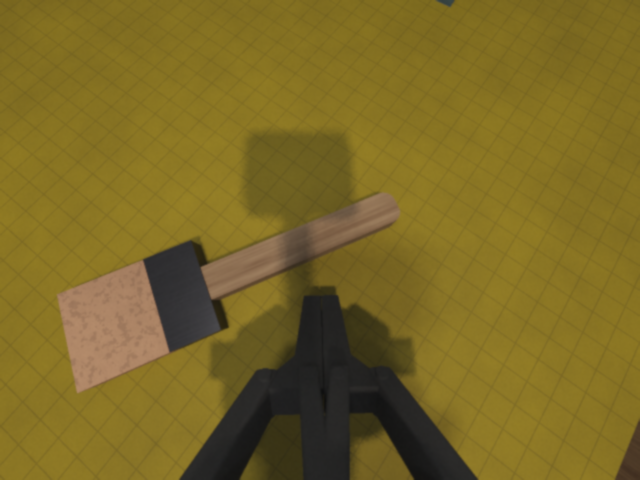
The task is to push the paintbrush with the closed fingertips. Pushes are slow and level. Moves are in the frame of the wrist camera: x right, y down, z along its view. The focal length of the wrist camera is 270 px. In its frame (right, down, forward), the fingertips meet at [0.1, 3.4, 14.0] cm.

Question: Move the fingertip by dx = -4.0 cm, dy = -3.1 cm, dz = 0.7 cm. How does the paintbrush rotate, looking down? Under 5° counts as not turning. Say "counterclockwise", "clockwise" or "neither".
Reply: counterclockwise
